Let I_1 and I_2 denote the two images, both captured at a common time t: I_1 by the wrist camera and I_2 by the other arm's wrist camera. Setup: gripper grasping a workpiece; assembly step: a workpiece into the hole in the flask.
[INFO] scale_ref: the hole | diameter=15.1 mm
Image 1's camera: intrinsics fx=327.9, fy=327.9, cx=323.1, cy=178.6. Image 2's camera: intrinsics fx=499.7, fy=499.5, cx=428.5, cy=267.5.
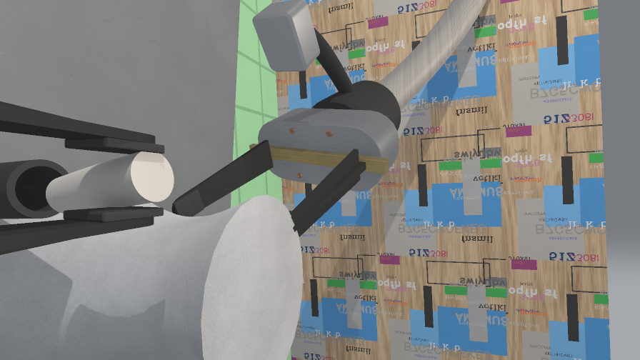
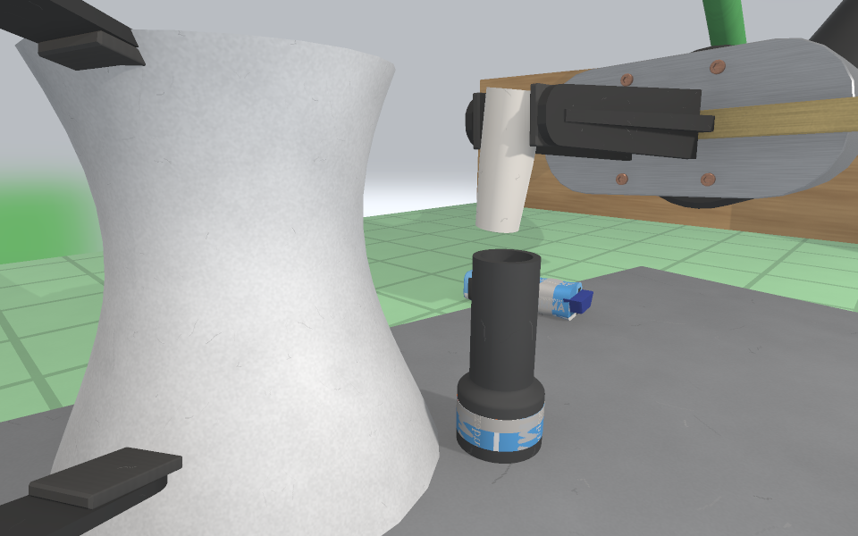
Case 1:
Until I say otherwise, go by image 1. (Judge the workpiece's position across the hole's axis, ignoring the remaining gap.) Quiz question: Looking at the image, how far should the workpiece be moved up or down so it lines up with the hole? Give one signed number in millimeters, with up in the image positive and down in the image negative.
+2 mm
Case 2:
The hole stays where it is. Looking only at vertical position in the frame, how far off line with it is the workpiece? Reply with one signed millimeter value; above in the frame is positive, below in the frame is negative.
-2 mm
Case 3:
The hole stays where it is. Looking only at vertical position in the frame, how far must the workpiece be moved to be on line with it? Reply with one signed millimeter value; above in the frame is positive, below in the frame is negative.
+2 mm
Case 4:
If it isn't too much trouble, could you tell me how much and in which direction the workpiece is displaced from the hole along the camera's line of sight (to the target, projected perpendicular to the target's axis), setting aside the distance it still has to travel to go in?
2 mm away from the camera
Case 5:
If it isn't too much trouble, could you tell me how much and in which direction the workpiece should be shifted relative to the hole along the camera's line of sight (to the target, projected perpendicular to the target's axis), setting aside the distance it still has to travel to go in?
2 mm toward the camera
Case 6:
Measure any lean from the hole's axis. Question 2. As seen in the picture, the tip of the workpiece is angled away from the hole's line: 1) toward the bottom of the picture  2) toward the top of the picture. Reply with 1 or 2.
1
